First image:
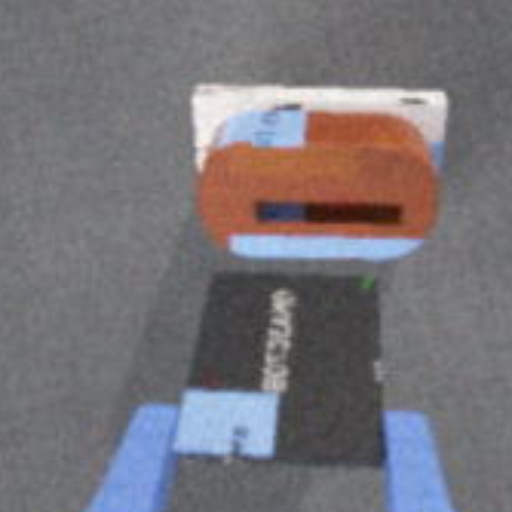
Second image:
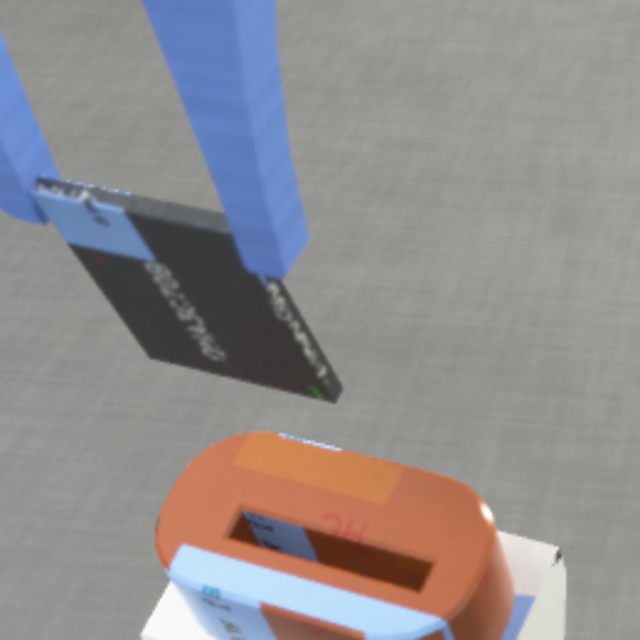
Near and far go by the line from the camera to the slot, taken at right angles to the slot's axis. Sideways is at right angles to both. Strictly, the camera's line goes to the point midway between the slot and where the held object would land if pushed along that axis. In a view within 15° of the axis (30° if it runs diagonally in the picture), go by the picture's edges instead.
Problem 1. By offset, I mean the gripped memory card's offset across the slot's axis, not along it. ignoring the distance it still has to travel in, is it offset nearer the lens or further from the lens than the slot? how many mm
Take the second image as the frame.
further from the lens, 6.7 mm
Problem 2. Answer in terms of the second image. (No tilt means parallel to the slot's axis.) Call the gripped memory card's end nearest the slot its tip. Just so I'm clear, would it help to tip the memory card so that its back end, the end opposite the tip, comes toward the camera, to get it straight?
No
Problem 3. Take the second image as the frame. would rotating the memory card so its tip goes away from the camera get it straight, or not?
no
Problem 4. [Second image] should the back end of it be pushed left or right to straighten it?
right
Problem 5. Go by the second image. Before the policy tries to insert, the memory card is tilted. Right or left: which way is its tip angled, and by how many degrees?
Right, 5.0 degrees
